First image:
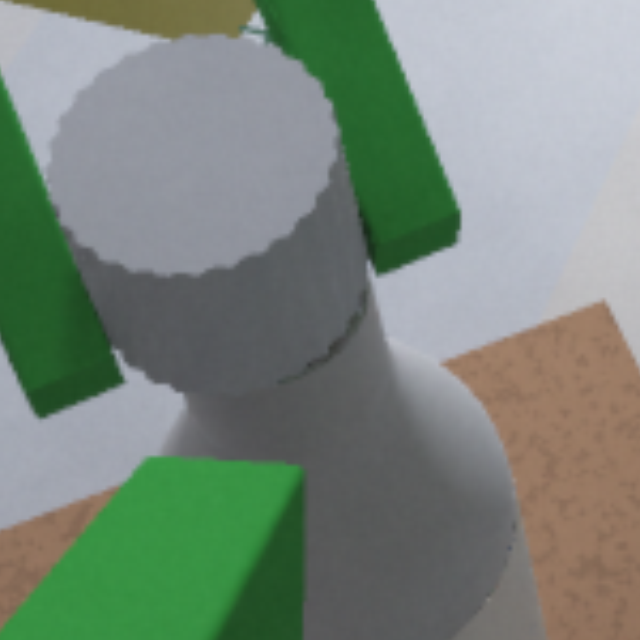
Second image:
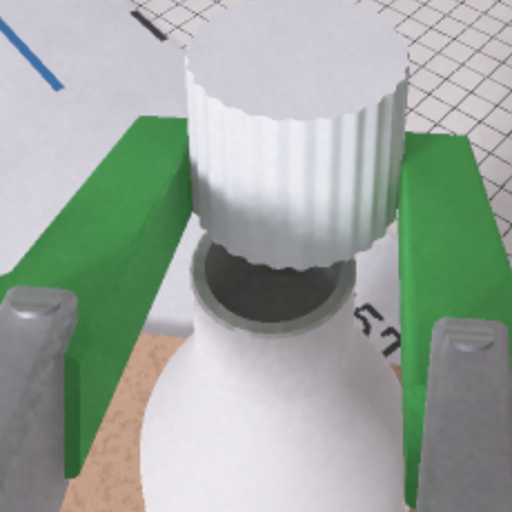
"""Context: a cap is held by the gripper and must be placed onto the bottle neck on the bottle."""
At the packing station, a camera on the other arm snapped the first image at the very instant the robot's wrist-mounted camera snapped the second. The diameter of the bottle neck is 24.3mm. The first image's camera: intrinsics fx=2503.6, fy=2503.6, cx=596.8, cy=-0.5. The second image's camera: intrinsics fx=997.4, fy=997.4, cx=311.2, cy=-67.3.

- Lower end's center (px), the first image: (232, 276)
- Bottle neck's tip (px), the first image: (263, 295)
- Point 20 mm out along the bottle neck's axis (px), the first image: (228, 184)
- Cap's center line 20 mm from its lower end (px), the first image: (199, 172)
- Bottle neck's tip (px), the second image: (273, 263)
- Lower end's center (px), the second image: (296, 191)
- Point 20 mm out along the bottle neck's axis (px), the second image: (270, 165)
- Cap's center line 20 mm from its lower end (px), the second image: (297, 76)
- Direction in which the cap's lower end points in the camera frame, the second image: [-0.02, 0.89, 0.46]
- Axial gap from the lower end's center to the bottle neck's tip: 10.7 mm
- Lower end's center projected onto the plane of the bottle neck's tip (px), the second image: (296, 241)
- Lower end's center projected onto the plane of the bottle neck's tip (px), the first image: (251, 333)

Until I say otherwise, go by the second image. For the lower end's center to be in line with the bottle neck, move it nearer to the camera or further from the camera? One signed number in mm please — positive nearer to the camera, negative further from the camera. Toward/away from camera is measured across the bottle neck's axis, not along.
3.9

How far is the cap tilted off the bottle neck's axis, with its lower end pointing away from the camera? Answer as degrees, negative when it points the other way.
-5.4

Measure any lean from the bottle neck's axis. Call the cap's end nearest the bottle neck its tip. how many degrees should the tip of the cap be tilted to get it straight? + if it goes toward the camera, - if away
-5.4°
